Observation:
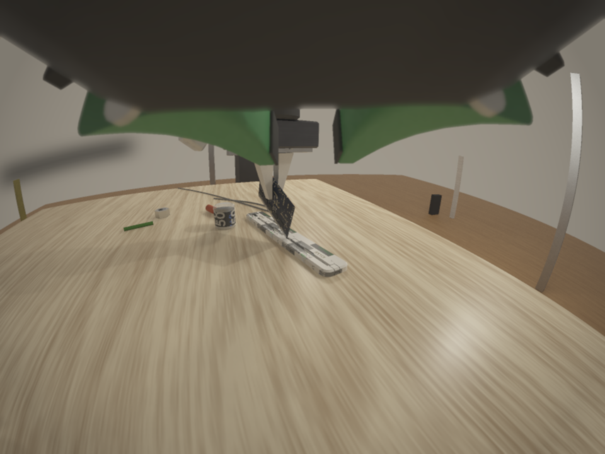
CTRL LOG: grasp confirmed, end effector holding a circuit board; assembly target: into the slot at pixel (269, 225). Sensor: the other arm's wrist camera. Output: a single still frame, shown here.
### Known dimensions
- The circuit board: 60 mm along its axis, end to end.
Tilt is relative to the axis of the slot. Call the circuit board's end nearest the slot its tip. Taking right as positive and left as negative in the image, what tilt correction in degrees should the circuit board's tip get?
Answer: 5.7°
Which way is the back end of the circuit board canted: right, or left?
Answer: It's canted right.
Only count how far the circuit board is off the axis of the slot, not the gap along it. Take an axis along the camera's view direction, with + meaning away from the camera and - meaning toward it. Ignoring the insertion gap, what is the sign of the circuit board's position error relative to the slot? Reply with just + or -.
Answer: -
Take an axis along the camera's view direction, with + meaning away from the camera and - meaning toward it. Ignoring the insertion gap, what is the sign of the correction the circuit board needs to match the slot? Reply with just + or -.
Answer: +
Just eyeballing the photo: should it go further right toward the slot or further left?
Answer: It should go further left.
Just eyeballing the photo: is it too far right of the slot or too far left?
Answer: It's too far right.
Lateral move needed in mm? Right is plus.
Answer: -4 mm
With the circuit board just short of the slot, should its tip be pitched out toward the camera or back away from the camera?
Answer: Out toward the camera
